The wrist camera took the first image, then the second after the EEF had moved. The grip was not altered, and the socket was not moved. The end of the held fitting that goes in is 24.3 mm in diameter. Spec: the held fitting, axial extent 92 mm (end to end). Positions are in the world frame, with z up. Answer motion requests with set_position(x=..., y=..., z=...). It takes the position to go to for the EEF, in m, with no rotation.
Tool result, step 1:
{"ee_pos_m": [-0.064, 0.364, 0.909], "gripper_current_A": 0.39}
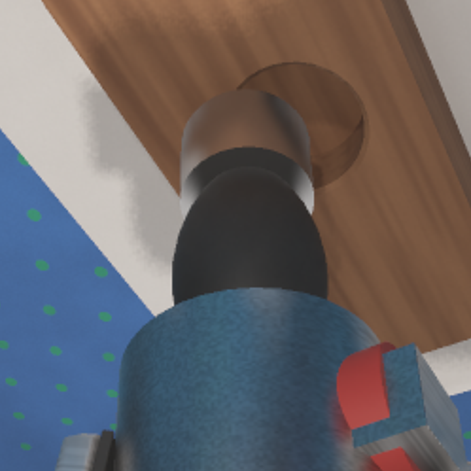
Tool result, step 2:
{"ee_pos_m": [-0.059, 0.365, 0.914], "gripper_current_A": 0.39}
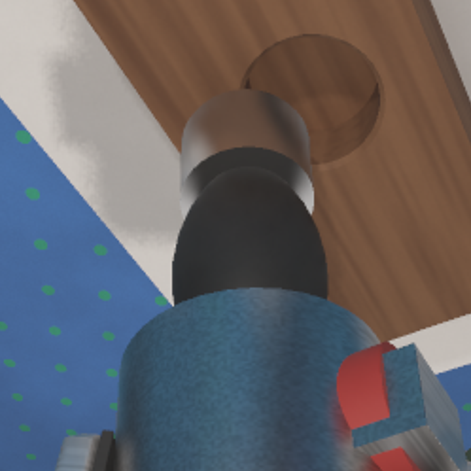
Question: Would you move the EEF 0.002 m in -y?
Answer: set_position(x=-0.059, y=0.363, z=0.914)

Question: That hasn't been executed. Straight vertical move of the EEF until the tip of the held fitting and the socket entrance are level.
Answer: set_position(x=-0.059, y=0.365, z=0.906)

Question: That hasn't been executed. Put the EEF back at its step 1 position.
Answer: set_position(x=-0.064, y=0.364, z=0.909)
